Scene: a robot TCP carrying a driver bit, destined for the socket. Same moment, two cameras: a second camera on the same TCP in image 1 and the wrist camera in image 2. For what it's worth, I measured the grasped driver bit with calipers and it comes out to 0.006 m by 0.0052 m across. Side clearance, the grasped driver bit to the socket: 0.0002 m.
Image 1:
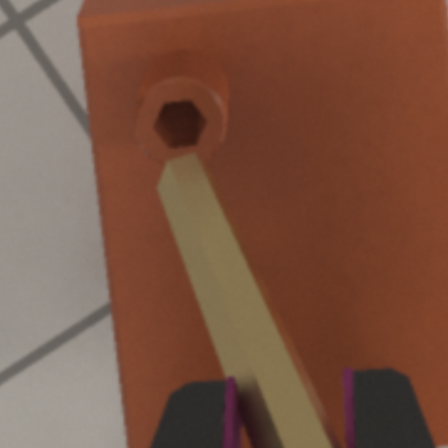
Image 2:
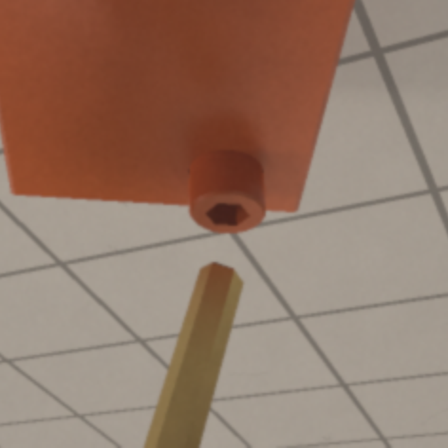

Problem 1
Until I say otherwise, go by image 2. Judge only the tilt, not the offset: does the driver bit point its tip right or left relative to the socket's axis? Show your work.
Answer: Tip at [222, 272]
20 mm back along its center line: [177, 428]
If it were straight, that would be at [227, 438]
The difference has a component of 50.0 px left
At about 8.77 px/mm, that's 50.0 / 8.77 = 5.7 mm
Its rear end leans asin(5.7 / 20) = 17° that way, so its tip points right
=> Right
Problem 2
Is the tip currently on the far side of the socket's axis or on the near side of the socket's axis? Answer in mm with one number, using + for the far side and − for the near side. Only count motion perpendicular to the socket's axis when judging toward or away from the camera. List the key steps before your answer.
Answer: Image 2: tip at [222, 272], socket at [227, 214]
Image 1: tip at [183, 178], socket at [180, 124]
Let g be the gap along the axis, d the offset away from image 2's camera, and s the offset to the right in image 2
s ≈ -0.9 mm
In image 2 it looks 7.4 mm out along the axis: 0.85 g + 0.53 d = 7.4
In image 1 it looks 5.2 mm out along the axis: 0.49 g - 0.82 d + 0.3 s = 5.2
Solving: g = 9.4 mm, d = -1.1 mm
=> -1.1
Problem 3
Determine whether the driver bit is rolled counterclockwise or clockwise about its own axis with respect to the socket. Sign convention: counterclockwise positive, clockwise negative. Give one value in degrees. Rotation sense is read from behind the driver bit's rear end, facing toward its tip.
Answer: 0
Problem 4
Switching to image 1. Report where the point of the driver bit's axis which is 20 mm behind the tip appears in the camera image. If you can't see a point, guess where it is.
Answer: [230, 290]
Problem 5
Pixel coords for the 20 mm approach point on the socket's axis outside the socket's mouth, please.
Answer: [164, 234]
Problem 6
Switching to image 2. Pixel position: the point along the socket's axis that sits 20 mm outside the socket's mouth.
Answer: [232, 357]
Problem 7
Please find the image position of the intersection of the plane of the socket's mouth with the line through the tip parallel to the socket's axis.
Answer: [221, 210]
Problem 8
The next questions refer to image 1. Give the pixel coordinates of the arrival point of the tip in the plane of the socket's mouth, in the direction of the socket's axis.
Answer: [189, 131]
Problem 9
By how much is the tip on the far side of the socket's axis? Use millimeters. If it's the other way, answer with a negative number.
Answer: 0.7
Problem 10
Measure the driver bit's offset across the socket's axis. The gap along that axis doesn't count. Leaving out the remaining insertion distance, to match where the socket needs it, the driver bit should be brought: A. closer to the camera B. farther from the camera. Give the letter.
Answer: A
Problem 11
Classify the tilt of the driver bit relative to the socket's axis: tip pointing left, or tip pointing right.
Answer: Left
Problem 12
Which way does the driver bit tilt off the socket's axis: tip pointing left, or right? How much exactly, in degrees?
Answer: 16 degrees left
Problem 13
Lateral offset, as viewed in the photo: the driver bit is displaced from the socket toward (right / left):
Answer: Right
